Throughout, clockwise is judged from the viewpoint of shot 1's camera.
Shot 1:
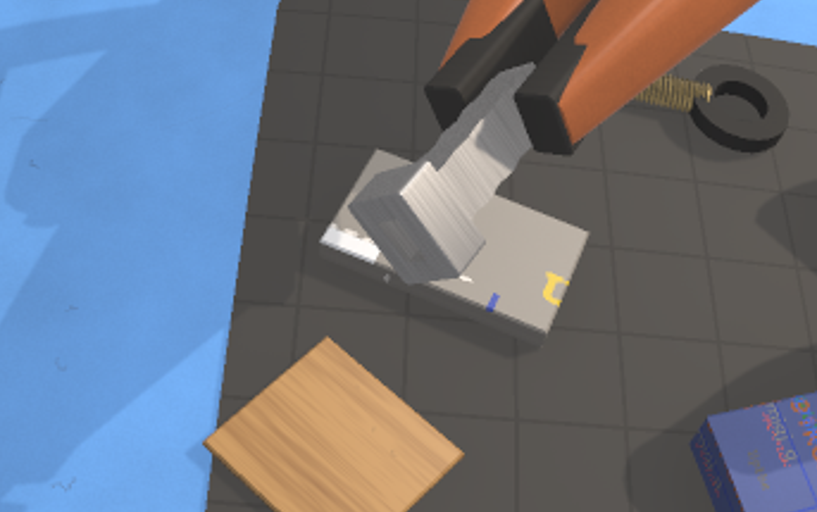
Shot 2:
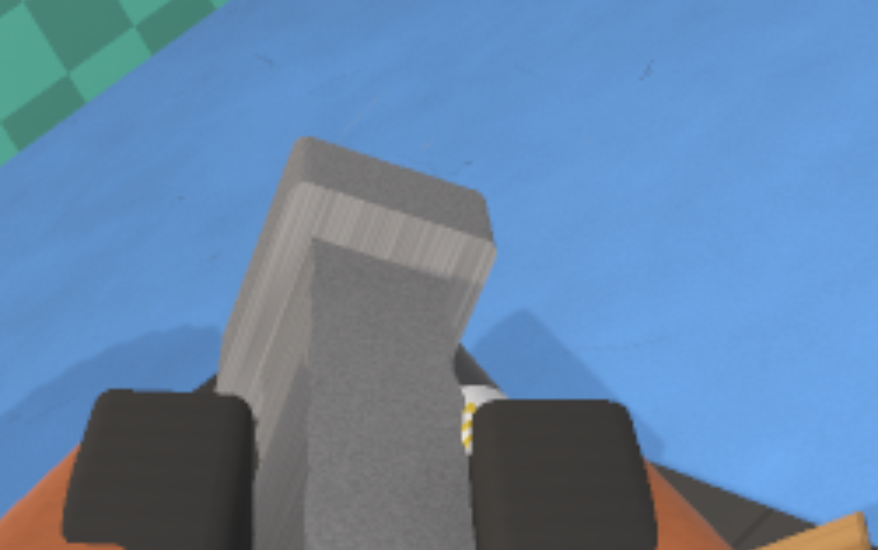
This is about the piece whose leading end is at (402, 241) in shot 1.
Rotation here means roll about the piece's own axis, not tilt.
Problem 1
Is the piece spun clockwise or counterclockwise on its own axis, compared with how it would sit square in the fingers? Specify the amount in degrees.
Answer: Counterclockwise, 19°

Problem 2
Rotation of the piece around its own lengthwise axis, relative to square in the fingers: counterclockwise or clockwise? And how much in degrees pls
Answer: Counterclockwise, 19°
